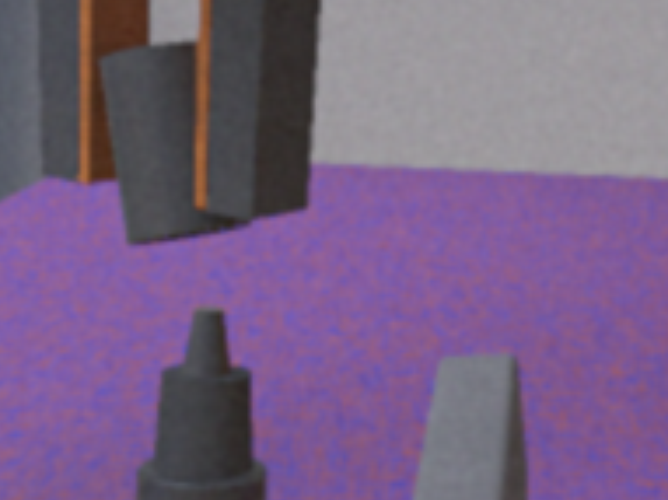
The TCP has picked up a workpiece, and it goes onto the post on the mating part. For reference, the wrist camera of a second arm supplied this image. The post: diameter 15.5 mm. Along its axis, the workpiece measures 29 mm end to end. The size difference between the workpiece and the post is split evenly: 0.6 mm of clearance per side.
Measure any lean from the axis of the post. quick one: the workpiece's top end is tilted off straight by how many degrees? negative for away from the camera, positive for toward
-11°

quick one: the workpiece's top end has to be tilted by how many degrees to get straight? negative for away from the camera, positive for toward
+11°

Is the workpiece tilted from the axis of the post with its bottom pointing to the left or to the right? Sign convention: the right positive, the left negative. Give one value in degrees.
11

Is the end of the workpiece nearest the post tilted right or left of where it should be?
right

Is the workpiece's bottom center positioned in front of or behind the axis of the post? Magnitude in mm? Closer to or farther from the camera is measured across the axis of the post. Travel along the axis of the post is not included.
Hard to tell from this view: somewhere between 3.0 mm in front and 10.0 mm behind. A closer look or another angle would help.

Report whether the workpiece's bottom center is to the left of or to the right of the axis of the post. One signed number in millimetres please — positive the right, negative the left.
-3.3

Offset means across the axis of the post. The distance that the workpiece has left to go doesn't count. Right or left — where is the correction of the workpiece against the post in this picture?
Right
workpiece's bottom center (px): [190, 235]
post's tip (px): [209, 309]
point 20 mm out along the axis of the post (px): [214, 181]
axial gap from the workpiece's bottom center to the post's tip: 11.5 mm
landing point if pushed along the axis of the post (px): [187, 309]
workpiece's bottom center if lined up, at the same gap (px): [212, 235]
